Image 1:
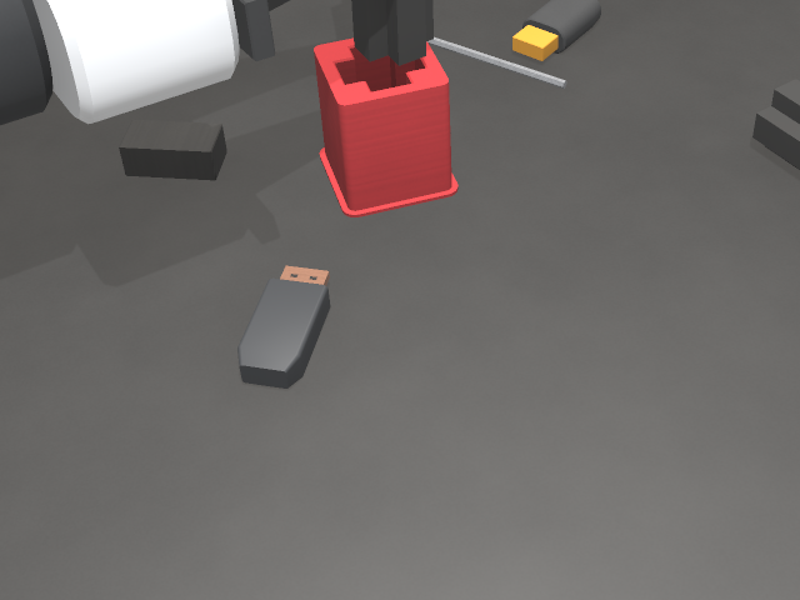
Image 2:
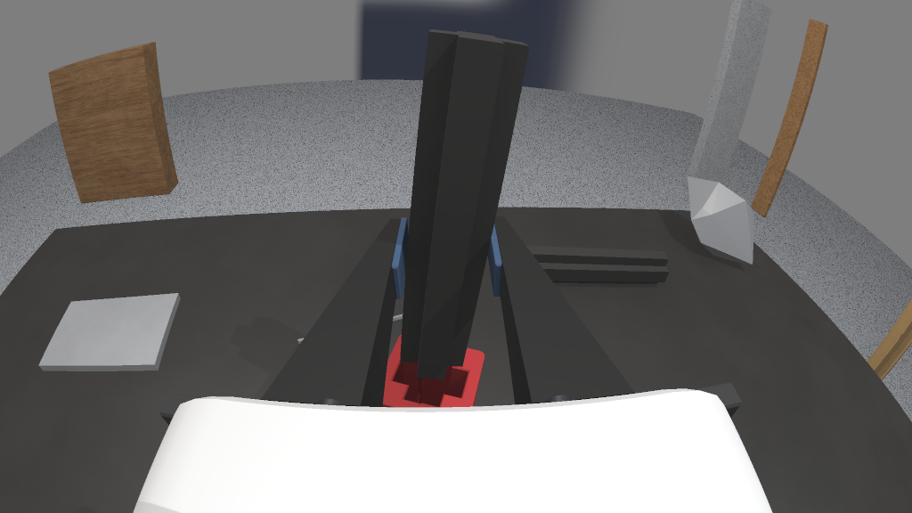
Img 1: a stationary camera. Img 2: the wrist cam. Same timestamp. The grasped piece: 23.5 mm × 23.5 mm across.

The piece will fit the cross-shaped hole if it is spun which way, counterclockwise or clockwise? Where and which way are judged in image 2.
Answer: clockwise
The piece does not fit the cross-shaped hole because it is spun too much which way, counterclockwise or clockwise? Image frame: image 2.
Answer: counterclockwise
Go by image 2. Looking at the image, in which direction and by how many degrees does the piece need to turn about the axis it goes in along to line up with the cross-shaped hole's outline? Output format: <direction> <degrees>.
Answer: clockwise 14
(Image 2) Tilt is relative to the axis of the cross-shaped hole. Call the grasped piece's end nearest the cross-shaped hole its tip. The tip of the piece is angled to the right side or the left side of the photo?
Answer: It is angled to the left side.
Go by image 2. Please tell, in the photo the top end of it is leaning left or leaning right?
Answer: right
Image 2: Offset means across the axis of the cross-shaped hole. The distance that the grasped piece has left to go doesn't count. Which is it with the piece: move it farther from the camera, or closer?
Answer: Move it closer to the camera, 5.7 mm.
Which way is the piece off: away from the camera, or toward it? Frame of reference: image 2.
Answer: away
